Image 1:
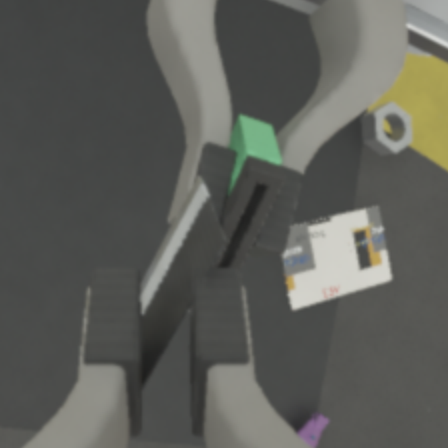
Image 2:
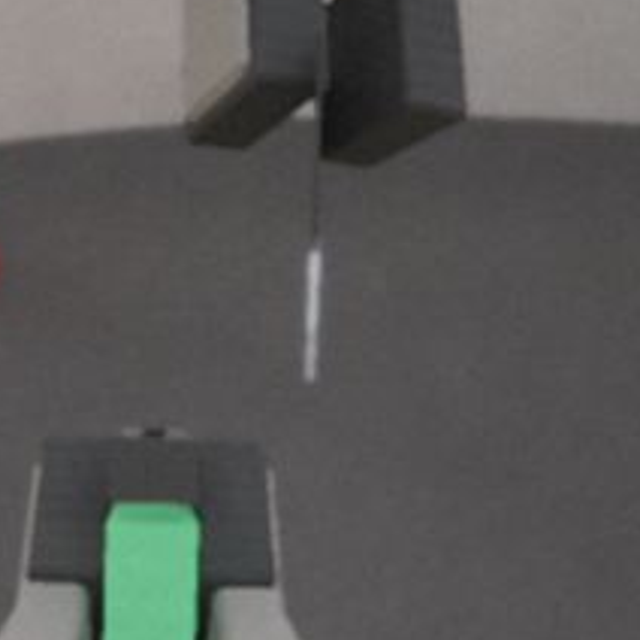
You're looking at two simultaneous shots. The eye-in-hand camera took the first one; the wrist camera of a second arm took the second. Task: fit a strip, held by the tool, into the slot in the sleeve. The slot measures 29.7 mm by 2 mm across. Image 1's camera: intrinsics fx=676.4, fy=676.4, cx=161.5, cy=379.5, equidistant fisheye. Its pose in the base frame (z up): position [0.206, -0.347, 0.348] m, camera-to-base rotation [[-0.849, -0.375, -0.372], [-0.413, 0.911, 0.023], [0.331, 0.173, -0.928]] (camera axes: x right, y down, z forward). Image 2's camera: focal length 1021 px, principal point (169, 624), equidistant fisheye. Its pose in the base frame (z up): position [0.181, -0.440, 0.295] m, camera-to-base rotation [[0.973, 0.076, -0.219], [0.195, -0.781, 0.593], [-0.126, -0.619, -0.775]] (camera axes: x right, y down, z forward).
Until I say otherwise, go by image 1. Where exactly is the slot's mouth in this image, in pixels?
(231, 249)
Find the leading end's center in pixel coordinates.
(161, 247)
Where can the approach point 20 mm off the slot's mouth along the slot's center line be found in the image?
(239, 320)
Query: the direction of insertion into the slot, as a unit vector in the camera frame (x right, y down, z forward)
[0.01, -0.72, 0.69]
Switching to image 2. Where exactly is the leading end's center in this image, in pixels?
(311, 353)
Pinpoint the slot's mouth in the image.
(154, 432)
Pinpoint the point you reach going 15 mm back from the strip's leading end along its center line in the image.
(316, 189)
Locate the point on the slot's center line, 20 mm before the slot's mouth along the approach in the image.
(161, 217)
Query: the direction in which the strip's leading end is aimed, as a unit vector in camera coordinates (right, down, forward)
[-0.01, 0.91, 0.41]
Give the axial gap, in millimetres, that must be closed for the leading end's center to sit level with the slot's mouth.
8 mm
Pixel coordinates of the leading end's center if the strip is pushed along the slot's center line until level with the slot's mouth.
(307, 438)
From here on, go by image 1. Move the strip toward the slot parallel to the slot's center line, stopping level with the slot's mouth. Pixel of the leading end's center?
(162, 223)
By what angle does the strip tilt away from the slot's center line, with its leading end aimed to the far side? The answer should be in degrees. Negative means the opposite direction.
10.8
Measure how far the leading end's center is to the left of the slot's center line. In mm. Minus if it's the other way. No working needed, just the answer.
12
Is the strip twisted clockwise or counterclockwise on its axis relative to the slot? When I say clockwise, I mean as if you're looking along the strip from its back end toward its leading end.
Clockwise
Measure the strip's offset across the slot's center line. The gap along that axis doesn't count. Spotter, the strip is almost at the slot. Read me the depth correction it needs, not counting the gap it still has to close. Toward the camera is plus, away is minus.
-6 mm
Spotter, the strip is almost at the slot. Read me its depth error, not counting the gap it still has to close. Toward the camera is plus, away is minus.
+6 mm
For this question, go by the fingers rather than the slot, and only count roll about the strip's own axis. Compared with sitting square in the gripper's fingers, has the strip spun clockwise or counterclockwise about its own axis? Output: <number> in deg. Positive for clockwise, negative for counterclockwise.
26.5
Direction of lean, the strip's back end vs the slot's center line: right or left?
Right
